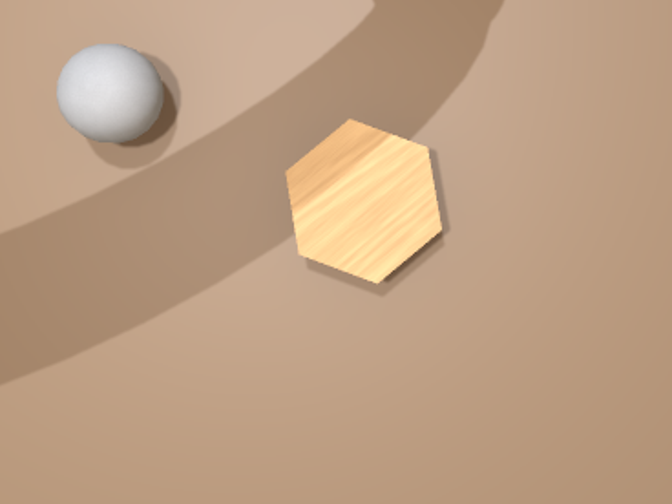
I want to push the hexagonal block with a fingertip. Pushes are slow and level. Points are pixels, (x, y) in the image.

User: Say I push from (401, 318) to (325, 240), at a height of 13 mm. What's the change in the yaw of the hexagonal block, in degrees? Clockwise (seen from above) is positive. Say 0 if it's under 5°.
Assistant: 28
